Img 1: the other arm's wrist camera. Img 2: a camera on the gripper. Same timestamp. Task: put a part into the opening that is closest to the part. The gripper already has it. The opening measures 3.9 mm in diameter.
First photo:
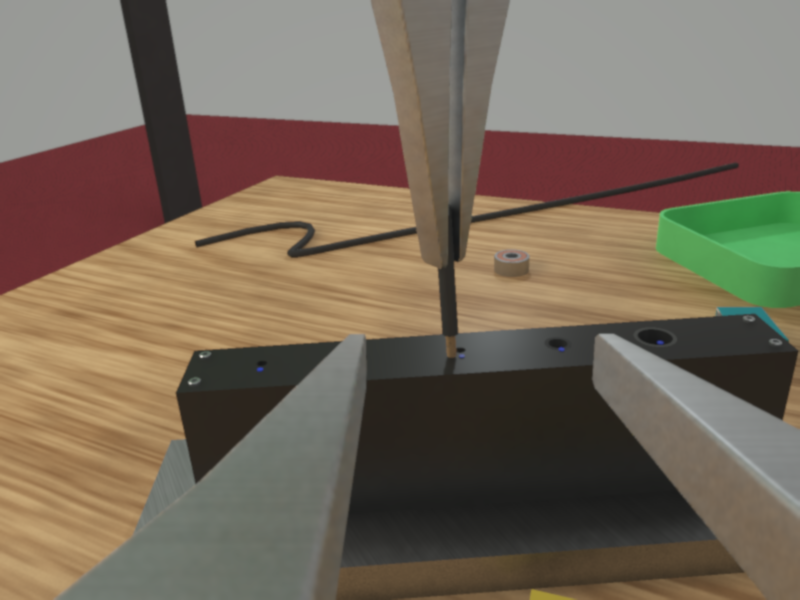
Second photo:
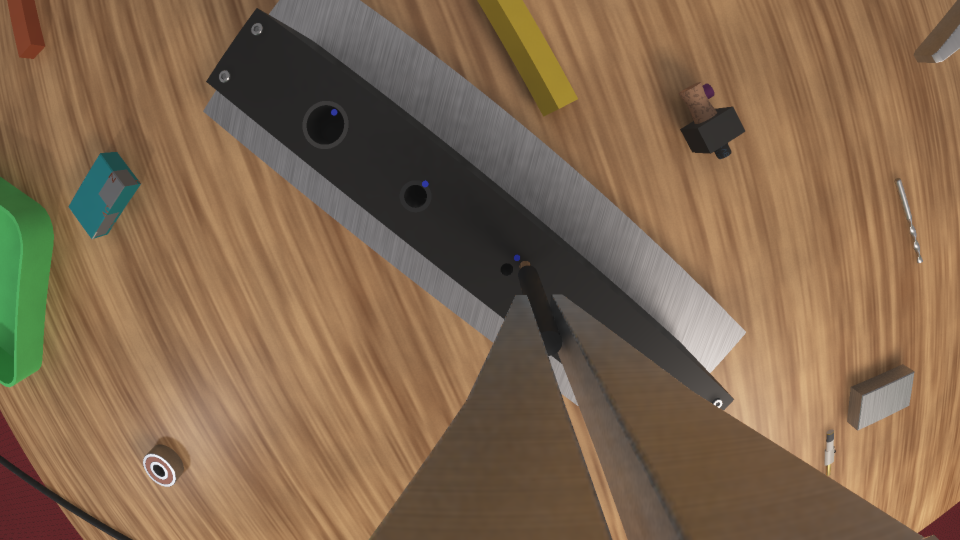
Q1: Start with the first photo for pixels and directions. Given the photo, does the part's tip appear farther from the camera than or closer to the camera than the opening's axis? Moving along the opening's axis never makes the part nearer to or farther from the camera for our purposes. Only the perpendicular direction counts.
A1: closer
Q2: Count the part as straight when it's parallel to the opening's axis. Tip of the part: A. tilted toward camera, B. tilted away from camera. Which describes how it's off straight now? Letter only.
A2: A
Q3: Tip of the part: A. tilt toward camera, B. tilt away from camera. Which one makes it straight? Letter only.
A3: B
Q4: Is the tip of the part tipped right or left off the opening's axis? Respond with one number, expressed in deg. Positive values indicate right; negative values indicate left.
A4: 3
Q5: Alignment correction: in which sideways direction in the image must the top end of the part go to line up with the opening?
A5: Right
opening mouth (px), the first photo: (460, 350)
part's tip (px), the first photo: (451, 355)
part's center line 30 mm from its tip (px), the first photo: (446, 278)
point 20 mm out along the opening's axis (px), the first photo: (459, 301)
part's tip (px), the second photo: (525, 266)
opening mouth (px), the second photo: (506, 269)
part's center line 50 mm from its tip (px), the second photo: (545, 331)
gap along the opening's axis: 1 mm
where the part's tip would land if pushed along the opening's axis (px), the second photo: (525, 265)
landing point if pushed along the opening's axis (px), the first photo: (451, 356)
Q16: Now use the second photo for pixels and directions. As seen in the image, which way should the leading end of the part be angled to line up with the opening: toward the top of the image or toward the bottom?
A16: bottom
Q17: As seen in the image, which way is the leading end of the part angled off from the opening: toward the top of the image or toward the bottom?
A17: top
